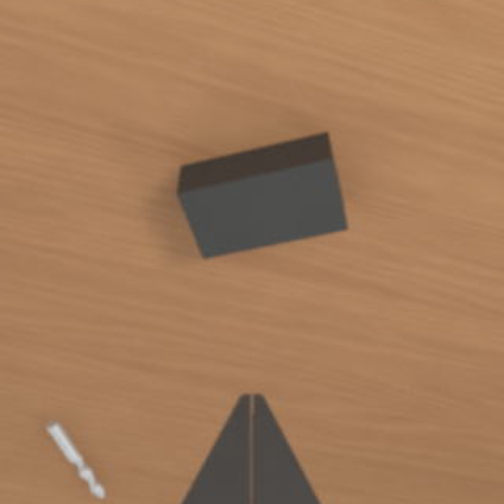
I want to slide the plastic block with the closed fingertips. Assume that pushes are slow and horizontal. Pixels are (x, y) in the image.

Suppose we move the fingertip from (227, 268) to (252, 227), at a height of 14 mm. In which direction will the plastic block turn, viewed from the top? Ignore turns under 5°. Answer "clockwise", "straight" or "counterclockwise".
clockwise
